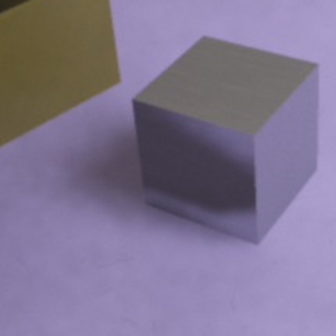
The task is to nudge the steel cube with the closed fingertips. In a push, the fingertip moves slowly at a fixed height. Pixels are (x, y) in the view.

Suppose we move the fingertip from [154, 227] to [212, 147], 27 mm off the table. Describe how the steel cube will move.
It slides along with almost no turn.
